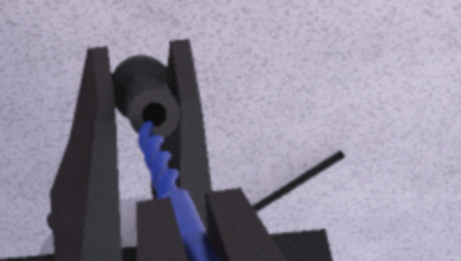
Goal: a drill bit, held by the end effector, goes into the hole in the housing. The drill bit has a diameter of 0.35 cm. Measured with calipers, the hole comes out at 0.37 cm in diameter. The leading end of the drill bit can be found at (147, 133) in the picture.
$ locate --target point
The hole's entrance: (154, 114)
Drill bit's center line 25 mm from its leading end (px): (166, 181)
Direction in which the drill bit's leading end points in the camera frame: [-0.02, -0.08, 1.00]
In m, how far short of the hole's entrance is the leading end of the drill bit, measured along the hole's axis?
Hard to tell when looking along the axis: about 0.0000 to 0.0110 m. A side view would settle it.
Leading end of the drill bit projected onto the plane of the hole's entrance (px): (143, 124)
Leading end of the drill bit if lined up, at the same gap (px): (158, 122)
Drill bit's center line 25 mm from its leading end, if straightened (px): (166, 181)
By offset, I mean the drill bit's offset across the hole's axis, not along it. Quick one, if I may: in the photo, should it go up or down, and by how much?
Up, 1.5 mm
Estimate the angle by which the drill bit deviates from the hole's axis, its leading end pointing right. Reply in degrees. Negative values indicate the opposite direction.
0
